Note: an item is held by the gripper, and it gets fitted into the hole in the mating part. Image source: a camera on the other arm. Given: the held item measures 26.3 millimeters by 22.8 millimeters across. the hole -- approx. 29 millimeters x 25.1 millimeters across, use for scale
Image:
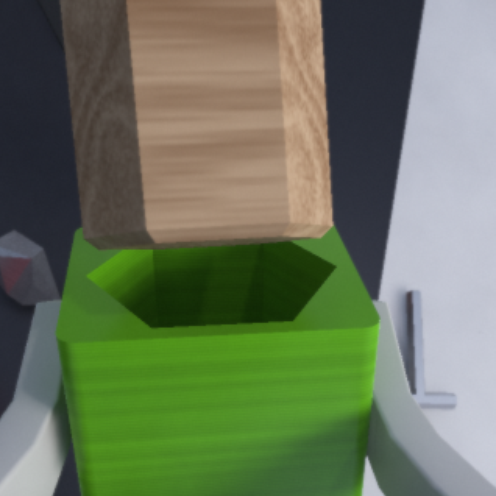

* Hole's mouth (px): (214, 271)
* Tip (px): (212, 243)
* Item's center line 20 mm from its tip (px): (197, 47)
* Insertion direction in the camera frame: [-0.04, 0.84, 0.54]
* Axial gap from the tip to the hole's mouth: 5.8 mm
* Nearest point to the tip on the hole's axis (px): (213, 224)
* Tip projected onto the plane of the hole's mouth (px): (214, 292)

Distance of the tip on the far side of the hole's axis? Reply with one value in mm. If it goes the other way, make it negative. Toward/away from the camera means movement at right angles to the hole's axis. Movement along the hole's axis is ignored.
-5.3

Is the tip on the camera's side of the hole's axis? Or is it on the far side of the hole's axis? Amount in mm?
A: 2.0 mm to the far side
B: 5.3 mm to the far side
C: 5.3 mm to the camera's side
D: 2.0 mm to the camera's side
C

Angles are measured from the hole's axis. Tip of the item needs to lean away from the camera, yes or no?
Yes

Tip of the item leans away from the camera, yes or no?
No

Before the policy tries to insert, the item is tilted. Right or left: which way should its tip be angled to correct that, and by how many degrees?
Left, 2.7 degrees

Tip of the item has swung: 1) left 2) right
2
